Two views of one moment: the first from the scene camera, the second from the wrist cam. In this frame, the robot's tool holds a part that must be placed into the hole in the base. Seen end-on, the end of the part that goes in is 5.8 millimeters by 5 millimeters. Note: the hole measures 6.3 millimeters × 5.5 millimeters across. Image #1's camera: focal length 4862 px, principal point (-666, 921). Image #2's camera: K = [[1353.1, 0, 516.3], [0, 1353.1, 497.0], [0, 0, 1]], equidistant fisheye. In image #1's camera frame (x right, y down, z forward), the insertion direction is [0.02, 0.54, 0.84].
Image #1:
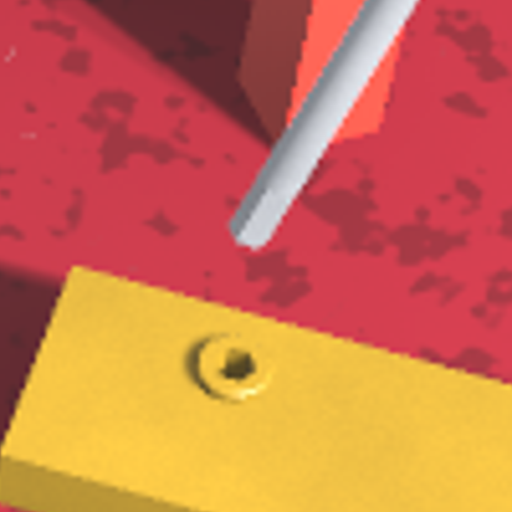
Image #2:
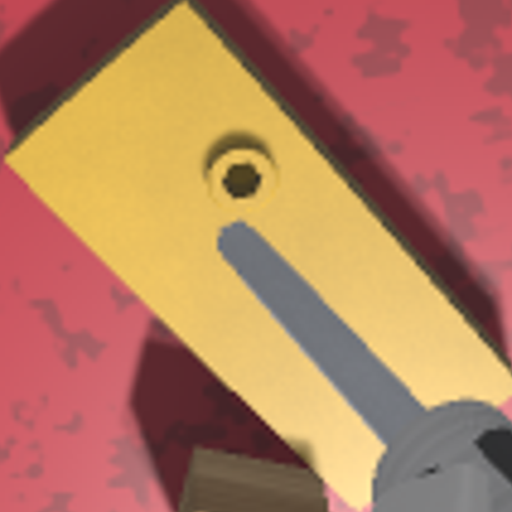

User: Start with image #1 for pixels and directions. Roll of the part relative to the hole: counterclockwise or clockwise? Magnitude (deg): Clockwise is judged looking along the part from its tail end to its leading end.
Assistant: Unclear from this view: probably between 9° clockwise and 21° counterclockwise. I'd look again from closer, or from another side.
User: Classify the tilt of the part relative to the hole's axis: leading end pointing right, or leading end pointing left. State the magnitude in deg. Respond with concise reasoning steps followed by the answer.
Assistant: Leading end at (246, 235)
30 mm back along its center line: (346, 72)
If it were straight, that would be at (278, 83)
The difference has a component of 64.6 px right
At about 7.82 px/mm, that's 64.6 / 7.82 = 8.3 mm
Its tail end leans asin(8.3 / 30) = 16° that way, so its leading end points left
=> left, 16°
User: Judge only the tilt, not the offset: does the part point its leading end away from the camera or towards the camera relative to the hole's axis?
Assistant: towards
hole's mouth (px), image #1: (234, 364)
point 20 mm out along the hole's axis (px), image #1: (254, 271)
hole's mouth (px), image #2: (242, 180)
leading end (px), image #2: (234, 238)
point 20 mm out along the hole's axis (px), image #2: (245, 228)
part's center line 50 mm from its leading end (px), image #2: (407, 428)
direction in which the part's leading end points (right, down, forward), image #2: [-0.51, -0.53, 0.67]
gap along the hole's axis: 27.1 mm
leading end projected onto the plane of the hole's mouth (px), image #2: (231, 173)
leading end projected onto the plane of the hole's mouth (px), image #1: (219, 362)
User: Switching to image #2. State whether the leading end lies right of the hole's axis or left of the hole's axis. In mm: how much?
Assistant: left, 1.6 mm
